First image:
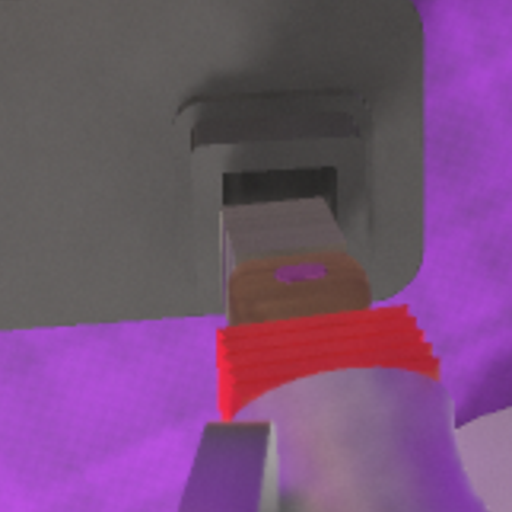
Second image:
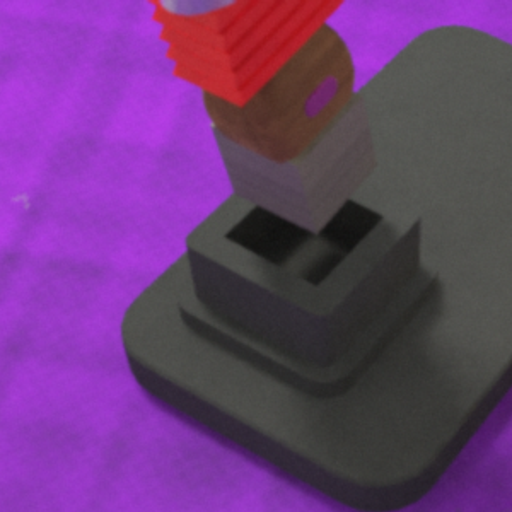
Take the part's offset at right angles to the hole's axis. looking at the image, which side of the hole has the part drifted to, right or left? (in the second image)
right
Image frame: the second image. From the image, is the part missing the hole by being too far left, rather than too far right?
No
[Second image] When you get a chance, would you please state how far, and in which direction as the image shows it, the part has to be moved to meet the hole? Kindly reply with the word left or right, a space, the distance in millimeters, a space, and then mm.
left 1 mm
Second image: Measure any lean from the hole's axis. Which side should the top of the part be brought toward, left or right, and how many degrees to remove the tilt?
Right, 7°
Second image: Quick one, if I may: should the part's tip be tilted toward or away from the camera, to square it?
Toward
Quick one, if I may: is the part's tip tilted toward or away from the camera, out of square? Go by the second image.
Away
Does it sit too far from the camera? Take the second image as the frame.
Yes.
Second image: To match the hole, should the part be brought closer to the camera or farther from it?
Closer
